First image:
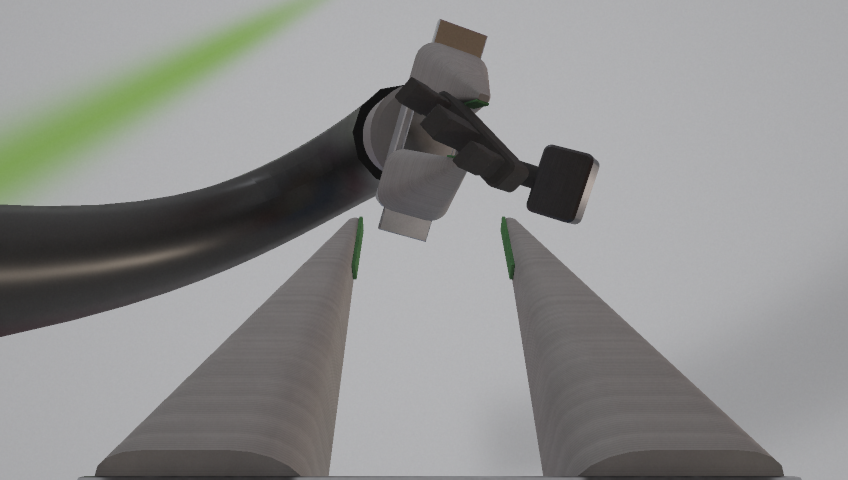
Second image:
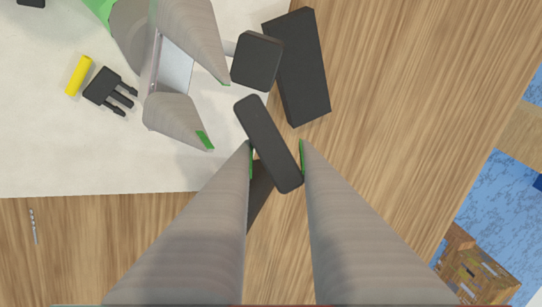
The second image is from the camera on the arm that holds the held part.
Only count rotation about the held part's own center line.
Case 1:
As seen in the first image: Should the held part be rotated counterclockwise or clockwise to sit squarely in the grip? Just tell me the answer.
counterclockwise

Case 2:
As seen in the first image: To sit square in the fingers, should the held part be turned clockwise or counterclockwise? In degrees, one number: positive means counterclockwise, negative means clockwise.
29
